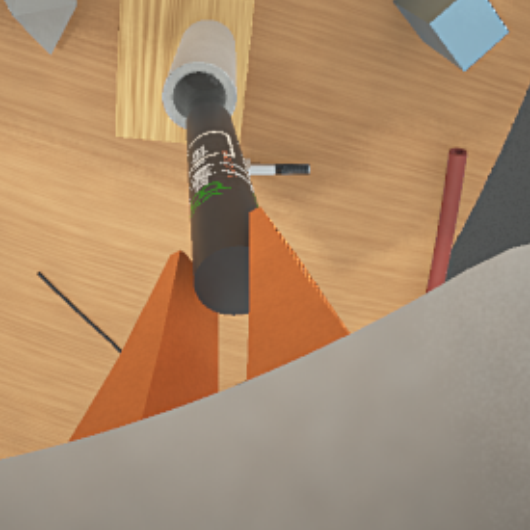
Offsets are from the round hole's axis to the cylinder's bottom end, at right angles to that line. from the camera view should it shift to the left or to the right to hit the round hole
to the left

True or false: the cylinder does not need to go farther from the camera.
True

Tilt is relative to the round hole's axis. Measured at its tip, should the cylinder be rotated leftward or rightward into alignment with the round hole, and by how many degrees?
Rightward, 4.7°

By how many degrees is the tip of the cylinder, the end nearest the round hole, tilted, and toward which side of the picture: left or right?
4.7° to the left

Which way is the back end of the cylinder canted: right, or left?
It's canted right.

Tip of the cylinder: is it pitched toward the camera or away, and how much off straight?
Away, 4.7°

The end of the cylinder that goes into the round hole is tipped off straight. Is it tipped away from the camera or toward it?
away
